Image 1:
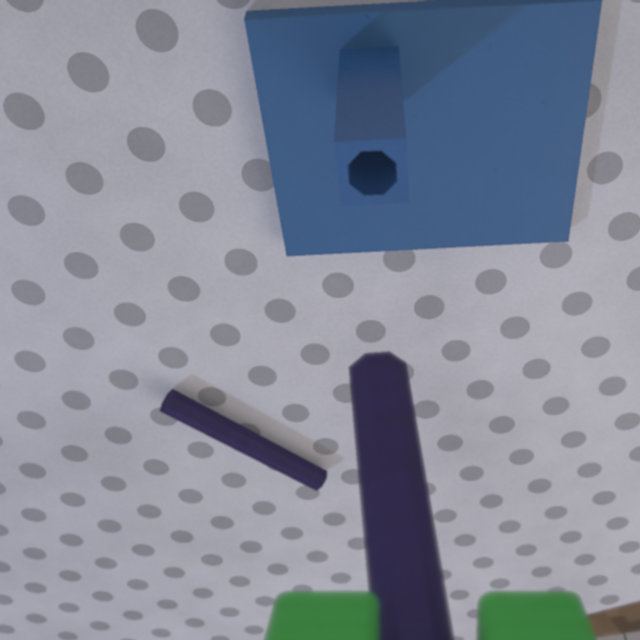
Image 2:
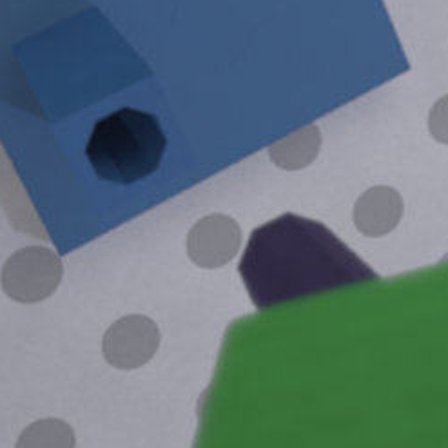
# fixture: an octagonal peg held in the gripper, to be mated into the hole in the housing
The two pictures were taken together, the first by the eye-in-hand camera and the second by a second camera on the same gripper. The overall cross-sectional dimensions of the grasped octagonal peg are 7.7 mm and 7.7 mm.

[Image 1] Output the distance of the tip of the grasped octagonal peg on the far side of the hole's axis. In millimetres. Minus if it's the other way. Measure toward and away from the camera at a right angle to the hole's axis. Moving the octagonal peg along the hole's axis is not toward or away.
+5.6
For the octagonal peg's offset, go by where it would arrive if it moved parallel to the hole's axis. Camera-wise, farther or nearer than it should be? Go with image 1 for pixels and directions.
Farther
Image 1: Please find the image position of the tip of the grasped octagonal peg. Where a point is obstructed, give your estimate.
[377, 373]
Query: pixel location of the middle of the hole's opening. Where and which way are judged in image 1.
[372, 173]
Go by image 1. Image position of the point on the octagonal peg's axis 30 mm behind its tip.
[403, 567]
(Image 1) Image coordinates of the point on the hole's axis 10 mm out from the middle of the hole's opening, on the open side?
[372, 204]
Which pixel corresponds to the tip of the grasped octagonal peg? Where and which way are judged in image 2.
[287, 262]
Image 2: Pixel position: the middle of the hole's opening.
[126, 146]
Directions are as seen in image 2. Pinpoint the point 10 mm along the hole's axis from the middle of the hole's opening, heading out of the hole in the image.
[144, 173]
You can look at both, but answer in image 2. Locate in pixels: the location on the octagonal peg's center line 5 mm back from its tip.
[304, 280]
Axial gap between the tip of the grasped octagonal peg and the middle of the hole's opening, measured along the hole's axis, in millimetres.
43.5 mm
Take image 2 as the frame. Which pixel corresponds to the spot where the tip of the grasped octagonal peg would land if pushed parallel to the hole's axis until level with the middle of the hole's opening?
[173, 121]
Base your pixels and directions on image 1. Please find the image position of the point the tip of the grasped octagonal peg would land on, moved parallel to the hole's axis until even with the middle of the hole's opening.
[375, 202]
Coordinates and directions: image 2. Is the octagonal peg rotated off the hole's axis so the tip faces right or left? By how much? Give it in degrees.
Right, 2 degrees
